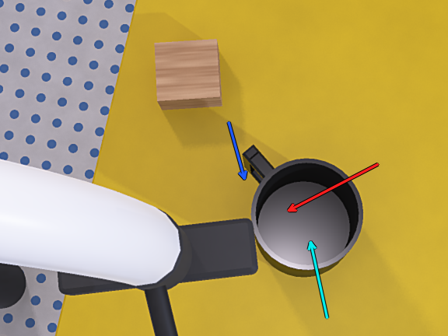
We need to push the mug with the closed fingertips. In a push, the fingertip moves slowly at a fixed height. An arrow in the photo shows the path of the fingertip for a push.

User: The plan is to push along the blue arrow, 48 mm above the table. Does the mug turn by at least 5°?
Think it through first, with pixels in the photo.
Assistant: The push goes from (228, 122) to (244, 178).
In the photo, it goes mostly down.
The center of mass is at (300, 216).
The push's line passes left of the center of mass.
Pushing down, left of the center of mass, turns it counterclockwise.
Answer: Yes
